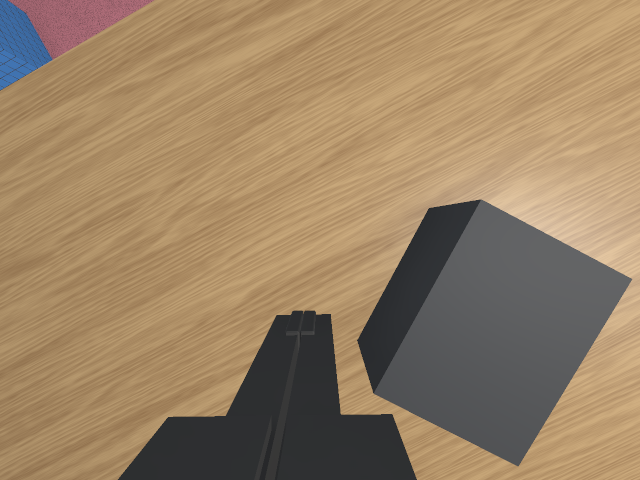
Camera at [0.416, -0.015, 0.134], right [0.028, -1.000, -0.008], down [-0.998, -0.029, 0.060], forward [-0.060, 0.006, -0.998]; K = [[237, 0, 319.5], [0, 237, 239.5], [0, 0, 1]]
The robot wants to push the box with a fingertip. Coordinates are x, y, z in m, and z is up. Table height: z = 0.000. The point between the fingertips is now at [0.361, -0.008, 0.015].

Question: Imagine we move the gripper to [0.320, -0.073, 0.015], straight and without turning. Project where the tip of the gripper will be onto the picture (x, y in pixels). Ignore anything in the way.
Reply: [427, 413]

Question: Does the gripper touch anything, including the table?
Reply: Yes.

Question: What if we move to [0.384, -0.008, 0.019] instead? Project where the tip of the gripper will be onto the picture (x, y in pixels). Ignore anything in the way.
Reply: [304, 291]

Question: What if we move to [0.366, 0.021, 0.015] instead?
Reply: [249, 322]

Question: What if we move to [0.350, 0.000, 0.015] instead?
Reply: [289, 354]
